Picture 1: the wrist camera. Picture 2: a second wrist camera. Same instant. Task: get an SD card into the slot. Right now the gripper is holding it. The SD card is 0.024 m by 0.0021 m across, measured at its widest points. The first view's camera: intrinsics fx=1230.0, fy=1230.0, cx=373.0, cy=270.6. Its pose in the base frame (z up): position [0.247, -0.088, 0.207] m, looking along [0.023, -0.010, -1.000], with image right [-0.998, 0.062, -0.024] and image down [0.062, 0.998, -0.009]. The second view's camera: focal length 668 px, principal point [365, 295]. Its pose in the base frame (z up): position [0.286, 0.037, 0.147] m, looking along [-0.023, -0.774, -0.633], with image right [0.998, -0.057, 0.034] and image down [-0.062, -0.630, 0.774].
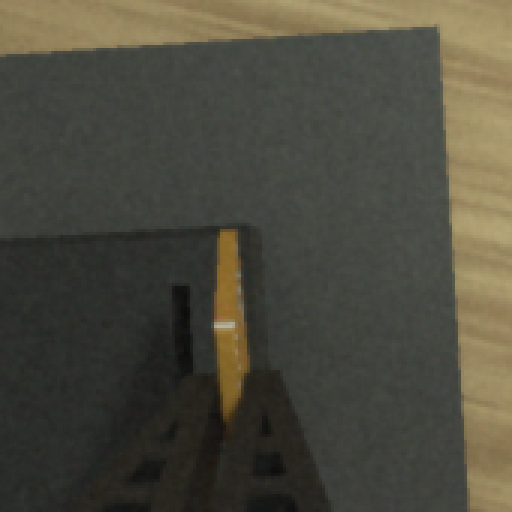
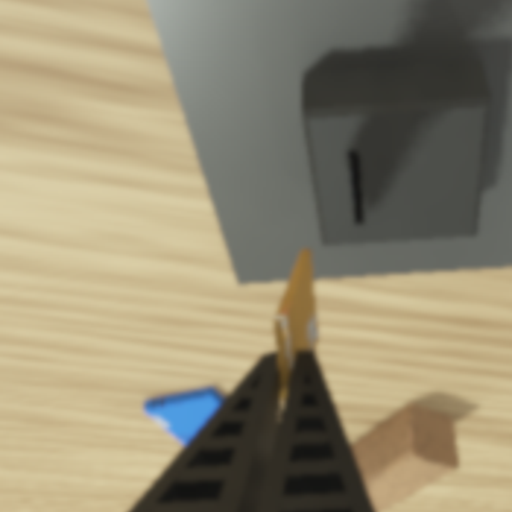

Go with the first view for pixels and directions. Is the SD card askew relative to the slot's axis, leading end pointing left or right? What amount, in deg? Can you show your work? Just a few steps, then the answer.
Leading end at [236, 316]
20 mm back along its center line: [235, 384]
If it were straight, that would be at [212, 321]
The difference has a component of 20.9 px right
At about 8.68 px/mm, that's 20.9 / 8.68 = 2.4 mm
Its rear end leans asin(2.4 / 20) = 7° that way, so its leading end points left
Answer: 7° left

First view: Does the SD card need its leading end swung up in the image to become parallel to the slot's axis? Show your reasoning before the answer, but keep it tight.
Leading end at [236, 316]
20 mm back along its center line: [235, 384]
If it were straight, that would be at [212, 321]
The difference has a component of 63.5 px down in the image
At about 8.71 px/mm, that's 63.5 / 8.71 = 7.3 mm
Its rear end leans asin(7.3 / 20) = 21° that way, so its leading end points up in the image
Answer: No

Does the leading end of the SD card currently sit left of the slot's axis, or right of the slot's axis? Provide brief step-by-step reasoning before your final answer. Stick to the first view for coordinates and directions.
Leading end at [236, 316], slot at [184, 366]
Gap along the axis ≈ 26.9 mm
Pushed straight in, it lands at [259, 311]
Its miss has a component of 75.8 px right
Scale that way ≈ 6.54 px/mm
Offset = 75.8 / 6.54 = 11.6 mm
Answer: Right

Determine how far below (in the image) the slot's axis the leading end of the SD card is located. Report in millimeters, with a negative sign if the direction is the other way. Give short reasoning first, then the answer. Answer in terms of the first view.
Leading end at [236, 316], slot at [184, 366]
Gap along the axis ≈ 26.9 mm
Pushed straight in, it lands at [259, 311]
Its miss has a component of 54.7 px up in the image
Scale that way ≈ 6.56 px/mm
Offset = 54.7 / 6.56 = 8.3 mm
Answer: -8.3
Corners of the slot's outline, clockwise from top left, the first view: [171, 287], [187, 286], [197, 445], [180, 446]
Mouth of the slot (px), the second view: [356, 189]
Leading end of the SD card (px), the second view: [310, 294]
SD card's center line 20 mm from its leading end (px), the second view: [295, 340]
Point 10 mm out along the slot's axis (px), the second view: [358, 217]
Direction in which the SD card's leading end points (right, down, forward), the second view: [0.09, -0.49, 0.87]
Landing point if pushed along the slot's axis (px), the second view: [312, 214]
